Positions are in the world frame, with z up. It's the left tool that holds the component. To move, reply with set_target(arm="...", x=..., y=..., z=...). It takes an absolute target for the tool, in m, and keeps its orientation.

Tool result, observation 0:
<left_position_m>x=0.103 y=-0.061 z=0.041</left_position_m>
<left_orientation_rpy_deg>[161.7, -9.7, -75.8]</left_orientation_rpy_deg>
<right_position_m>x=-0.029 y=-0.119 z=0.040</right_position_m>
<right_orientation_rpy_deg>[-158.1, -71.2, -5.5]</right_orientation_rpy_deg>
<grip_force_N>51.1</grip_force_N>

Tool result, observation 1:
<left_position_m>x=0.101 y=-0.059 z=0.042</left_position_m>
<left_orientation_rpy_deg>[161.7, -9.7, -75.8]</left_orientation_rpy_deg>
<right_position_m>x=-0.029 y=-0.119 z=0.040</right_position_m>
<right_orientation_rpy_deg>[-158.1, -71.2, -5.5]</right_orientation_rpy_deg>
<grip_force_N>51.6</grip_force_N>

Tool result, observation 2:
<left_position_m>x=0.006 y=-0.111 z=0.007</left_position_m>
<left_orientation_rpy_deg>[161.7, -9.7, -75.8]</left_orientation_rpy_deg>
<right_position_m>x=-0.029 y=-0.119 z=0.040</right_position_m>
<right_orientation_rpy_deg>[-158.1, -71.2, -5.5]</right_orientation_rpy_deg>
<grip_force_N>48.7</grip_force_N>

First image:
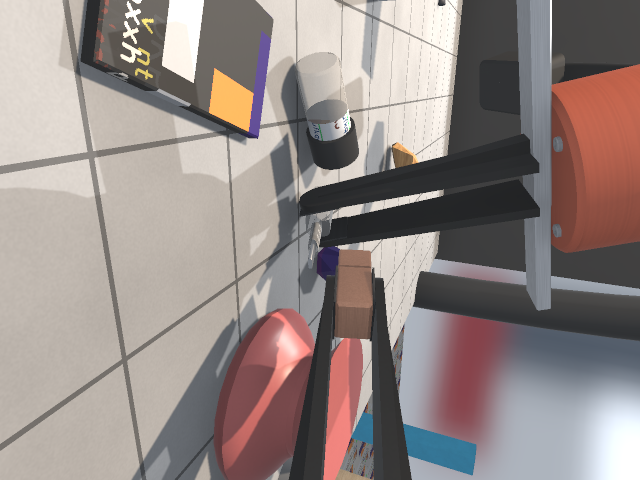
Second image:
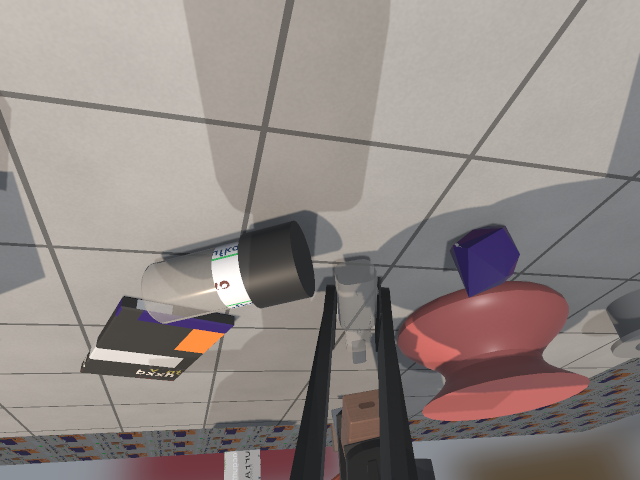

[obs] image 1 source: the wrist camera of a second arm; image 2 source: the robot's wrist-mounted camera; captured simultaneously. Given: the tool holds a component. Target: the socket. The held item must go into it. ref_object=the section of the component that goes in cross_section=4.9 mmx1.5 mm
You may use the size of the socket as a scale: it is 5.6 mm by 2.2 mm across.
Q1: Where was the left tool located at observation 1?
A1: x=0.101 y=-0.059 z=0.042
